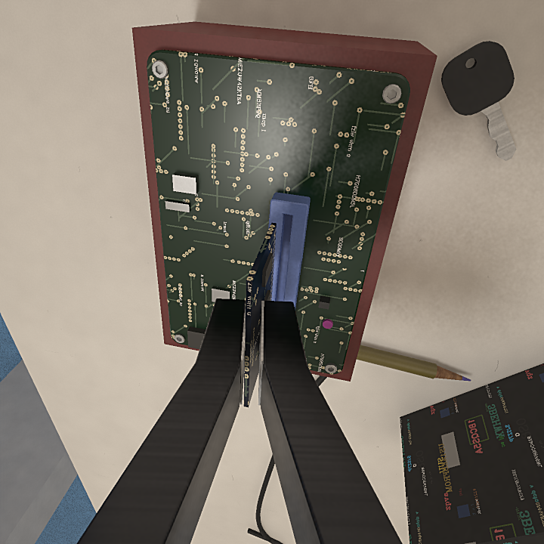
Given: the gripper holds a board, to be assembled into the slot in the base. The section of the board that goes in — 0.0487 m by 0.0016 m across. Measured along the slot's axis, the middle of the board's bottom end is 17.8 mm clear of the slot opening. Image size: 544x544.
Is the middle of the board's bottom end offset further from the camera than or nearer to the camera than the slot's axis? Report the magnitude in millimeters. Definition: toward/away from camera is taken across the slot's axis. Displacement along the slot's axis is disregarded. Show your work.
Leading end at (270, 284), slot at (281, 273)
Gap along the axis ≈ 17.8 mm
Pushed straight in, it lands at (279, 259)
Its miss has a component of 12.6 px nearer to the camera
Scale that way ≈ 2.14 px/mm
Offset = 12.6 / 2.14 = 5.9 mm
=> 5.9 mm nearer
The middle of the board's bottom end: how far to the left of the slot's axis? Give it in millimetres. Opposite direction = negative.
2.6
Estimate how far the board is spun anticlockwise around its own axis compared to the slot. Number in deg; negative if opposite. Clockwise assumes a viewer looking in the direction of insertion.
1
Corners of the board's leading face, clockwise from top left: (271, 223), (276, 224), (269, 336), (265, 335)
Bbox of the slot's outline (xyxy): [272, 214, 292, 322]
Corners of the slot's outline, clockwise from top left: (283, 214), (292, 215), (280, 322), (272, 321)
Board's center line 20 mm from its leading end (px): (257, 321)
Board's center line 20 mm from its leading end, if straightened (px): (257, 321)
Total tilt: 0 degrees
